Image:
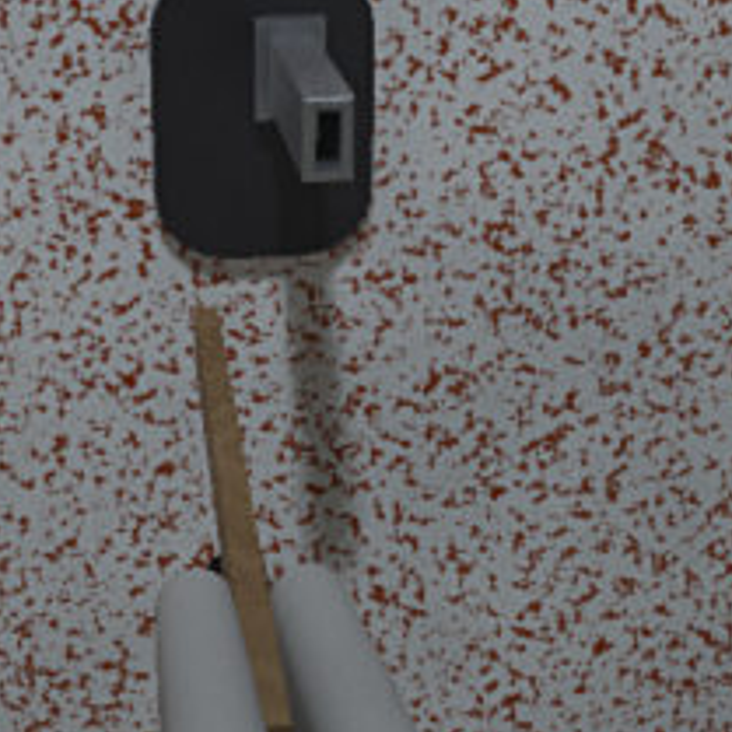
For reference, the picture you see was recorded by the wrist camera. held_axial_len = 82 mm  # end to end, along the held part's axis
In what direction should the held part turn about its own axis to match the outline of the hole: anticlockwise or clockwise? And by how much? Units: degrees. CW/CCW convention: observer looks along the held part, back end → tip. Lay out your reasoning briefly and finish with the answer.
Across its tip, its midline runs from [194, 335] to [218, 334]
Matched to the hole, that would run from [194, 335] to [218, 334]
So it's rolled about 0°
=> 0°

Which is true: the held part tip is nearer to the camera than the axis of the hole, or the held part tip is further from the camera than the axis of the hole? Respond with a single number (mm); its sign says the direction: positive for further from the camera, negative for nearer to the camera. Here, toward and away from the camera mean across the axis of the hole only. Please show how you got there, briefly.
Tip at [206, 335], hole at [329, 140]
Gap along the axis ≈ 7.9 mm
Pushed straight in, it lands at [202, 311]
Its miss has a component of 122.3 px further from the camera
Scale that way ≈ 7.6 px/mm
Offset = 122.3 / 7.6 = 16.1 mm
=> 16.1

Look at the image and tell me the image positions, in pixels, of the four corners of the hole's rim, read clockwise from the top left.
[316, 110], [342, 109], [341, 170], [315, 171]

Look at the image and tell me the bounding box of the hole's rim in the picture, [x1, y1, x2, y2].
[315, 109, 342, 171]

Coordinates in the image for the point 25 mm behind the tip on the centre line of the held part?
[220, 427]

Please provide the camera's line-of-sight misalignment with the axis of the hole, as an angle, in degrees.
17°

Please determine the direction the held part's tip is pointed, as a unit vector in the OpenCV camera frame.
[-0.02, -0.31, 0.95]

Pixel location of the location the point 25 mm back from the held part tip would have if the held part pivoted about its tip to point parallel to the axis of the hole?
[223, 422]
